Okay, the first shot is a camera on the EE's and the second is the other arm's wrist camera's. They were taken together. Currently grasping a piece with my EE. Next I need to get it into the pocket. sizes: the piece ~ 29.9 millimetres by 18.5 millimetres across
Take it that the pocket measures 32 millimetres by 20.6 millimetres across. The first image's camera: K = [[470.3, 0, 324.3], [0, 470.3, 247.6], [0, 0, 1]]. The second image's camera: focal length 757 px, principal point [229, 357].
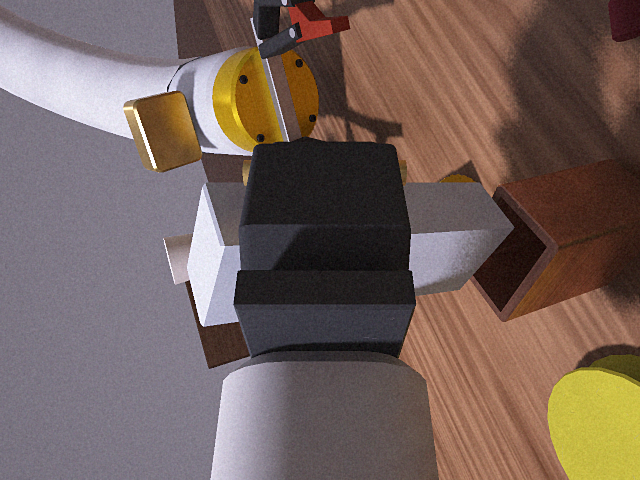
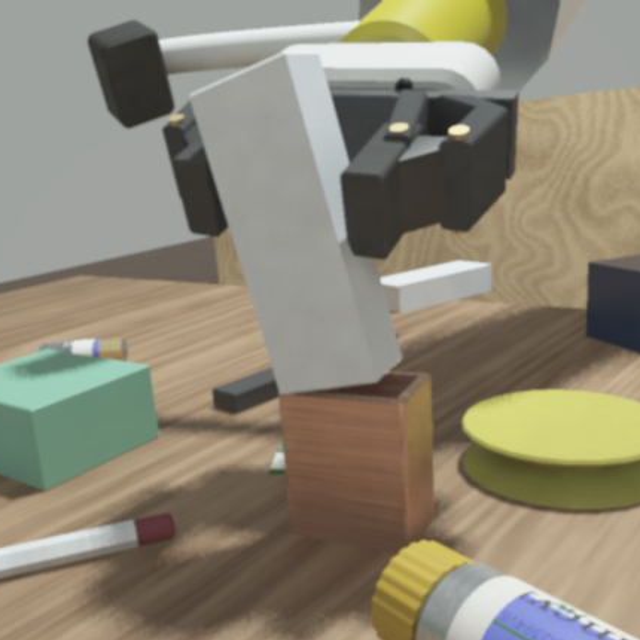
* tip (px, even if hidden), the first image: [471, 238]
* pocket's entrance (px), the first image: [500, 256]
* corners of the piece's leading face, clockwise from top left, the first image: [481, 185], [513, 227], [461, 286], [436, 246]
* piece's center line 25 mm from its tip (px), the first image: [407, 242]
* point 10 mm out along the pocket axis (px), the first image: [474, 264]
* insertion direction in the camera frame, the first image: [0.91, -0.23, 0.33]
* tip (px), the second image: [341, 378]
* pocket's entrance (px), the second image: [354, 382]
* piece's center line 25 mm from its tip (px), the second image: [316, 292]
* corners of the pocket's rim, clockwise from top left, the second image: [289, 390], [317, 369], [419, 375], [396, 398]
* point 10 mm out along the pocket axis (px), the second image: [352, 349]
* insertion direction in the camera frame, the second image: [0.10, 0.96, 0.27]
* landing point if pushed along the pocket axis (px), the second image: [342, 393]
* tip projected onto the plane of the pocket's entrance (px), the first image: [482, 234]
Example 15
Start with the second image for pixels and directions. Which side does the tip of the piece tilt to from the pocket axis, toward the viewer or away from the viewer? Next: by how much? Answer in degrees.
toward, 3.3°
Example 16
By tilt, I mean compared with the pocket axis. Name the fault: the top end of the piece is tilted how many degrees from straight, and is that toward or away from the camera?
3.3 degrees away from the camera
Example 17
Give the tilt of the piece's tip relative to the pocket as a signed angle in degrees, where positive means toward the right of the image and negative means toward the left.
+12.1°
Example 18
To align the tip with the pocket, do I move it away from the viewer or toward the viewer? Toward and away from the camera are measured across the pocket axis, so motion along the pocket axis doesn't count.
away
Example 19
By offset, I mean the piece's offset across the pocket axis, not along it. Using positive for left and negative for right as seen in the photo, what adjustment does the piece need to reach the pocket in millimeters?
-3.6 mm
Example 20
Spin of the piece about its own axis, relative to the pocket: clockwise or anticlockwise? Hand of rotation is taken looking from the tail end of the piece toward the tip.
clockwise
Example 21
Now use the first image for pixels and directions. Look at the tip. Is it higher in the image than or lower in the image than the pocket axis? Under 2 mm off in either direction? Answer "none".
higher
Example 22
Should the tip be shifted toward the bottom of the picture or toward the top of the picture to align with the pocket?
down
